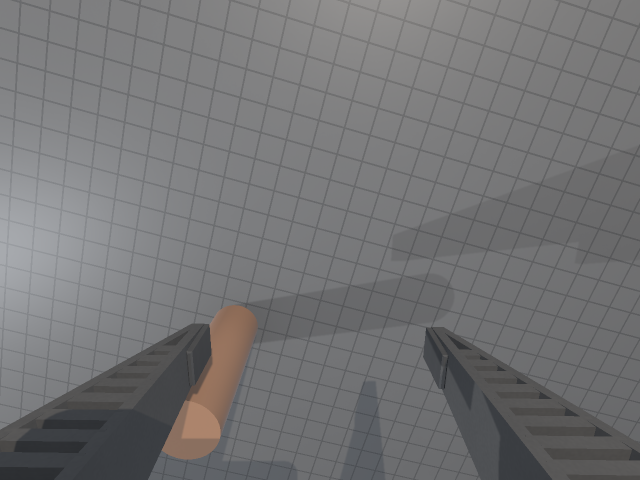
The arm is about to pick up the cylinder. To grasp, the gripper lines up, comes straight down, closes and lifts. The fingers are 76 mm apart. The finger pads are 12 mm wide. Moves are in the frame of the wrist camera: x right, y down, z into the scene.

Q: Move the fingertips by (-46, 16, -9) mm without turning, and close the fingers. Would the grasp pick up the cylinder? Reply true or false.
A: false

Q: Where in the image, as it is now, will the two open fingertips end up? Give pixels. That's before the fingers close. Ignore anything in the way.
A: (63, 393) and (293, 397)

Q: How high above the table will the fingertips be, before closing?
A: 73 mm

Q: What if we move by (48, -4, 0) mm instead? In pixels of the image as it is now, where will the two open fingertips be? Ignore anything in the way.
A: (345, 328) and (558, 331)

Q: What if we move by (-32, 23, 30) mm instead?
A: (159, 371) and (331, 373)

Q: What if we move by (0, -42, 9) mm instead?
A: (218, 222) and (417, 225)

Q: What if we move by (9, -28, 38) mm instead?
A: (255, 254) and (419, 257)

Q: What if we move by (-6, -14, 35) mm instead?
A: (222, 285) and (389, 288)

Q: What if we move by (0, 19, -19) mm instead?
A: (191, 420) and (442, 423)

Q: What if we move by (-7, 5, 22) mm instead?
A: (210, 336) and (391, 339)
